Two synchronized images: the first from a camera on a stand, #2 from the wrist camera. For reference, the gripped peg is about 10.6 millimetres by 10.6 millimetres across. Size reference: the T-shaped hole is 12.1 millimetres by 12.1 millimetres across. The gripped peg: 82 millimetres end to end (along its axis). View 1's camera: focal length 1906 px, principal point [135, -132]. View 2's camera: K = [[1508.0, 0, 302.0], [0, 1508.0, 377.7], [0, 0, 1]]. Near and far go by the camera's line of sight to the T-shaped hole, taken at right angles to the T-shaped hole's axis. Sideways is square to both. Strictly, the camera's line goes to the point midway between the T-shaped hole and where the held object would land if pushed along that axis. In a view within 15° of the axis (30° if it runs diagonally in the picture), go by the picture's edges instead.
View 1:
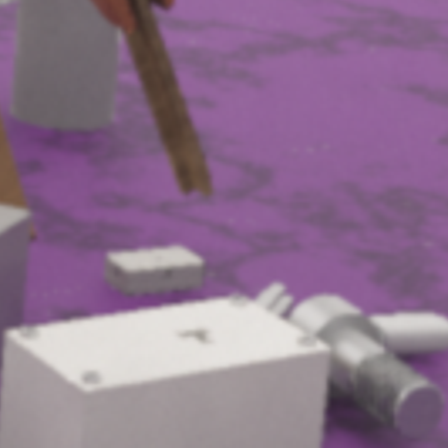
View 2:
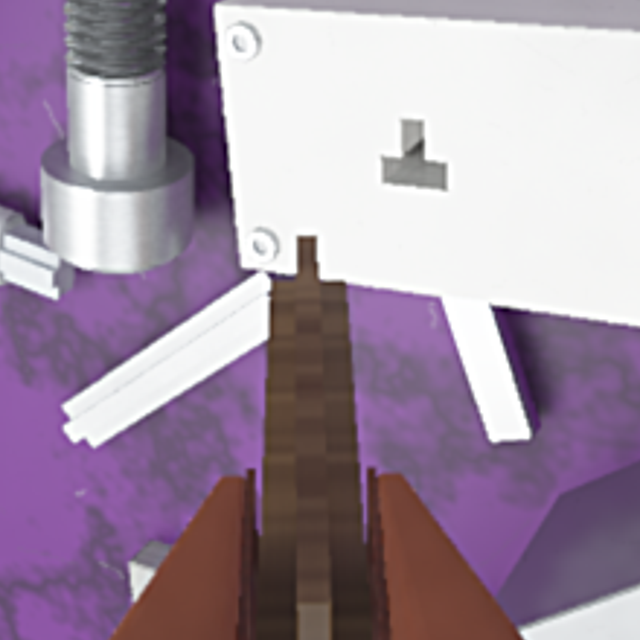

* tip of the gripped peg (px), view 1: [202, 189]
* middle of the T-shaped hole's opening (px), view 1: [199, 337]
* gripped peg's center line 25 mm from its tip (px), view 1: [178, 123]
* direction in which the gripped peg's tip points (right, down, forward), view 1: [0.30, 0.88, 0.37]
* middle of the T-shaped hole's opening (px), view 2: [413, 153]
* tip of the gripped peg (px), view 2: [307, 269]
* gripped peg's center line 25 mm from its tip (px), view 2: [309, 353]
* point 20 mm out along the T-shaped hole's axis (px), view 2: [361, 198]
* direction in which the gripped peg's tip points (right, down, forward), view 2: [0.00, -0.47, 0.88]
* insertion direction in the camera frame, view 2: [0.46, -0.46, 0.76]
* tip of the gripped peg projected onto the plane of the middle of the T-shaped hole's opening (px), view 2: [446, 145]
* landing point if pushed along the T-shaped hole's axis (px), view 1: [187, 341]
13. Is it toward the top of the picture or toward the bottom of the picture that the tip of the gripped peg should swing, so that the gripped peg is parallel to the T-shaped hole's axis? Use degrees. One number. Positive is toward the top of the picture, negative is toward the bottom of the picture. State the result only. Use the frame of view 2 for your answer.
-18
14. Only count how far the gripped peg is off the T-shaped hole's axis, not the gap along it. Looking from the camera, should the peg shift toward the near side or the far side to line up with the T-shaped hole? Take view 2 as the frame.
Far side
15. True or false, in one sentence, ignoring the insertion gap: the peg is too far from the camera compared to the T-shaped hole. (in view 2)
False, it is not too far from the camera.
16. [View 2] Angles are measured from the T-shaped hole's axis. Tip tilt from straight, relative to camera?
21° away from the camera.
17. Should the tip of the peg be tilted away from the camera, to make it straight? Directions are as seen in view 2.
No
